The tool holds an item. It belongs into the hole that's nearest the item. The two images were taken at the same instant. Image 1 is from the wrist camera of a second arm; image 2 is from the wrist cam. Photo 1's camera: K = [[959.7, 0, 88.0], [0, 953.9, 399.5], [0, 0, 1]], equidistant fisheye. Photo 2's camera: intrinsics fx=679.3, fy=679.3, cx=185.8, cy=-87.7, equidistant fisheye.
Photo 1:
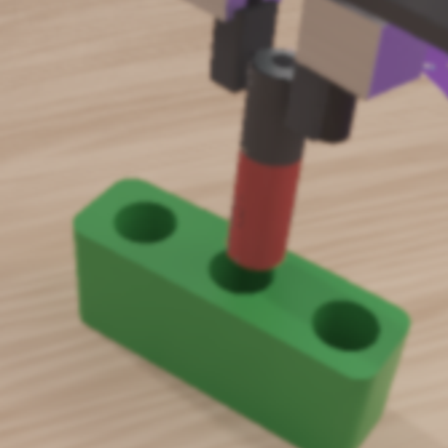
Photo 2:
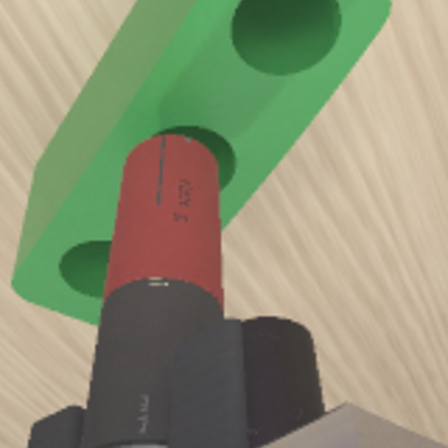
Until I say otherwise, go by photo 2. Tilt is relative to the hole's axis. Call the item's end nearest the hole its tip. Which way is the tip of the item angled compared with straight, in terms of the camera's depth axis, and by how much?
Away from the camera, 2°
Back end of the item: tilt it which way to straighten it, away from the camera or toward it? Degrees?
Away from the camera, 2°
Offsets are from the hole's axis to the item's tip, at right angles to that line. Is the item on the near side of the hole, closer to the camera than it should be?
Yes
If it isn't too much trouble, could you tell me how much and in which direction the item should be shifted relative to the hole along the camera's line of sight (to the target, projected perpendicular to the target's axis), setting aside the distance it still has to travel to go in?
3.9 mm away from the camera
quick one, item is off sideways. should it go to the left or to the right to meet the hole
to the right
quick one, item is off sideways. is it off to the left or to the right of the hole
to the left
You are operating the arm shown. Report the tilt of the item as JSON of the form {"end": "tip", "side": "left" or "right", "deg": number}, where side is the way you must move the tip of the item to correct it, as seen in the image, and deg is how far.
{"end": "tip", "side": "left", "deg": 4}
